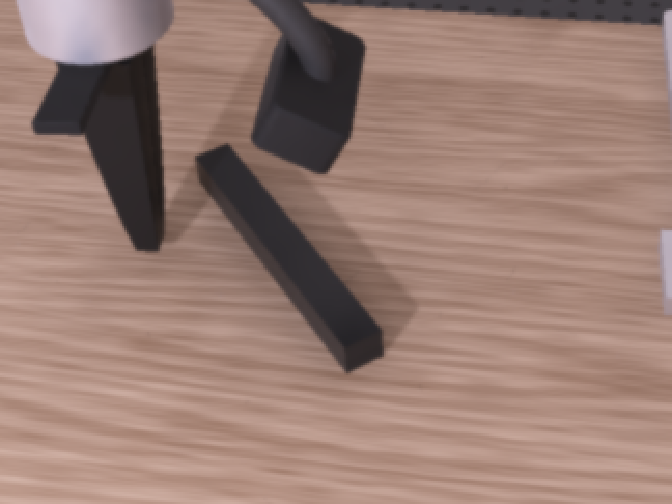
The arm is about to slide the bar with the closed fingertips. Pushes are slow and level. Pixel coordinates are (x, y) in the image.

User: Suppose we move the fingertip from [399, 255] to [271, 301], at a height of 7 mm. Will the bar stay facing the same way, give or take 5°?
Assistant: No.
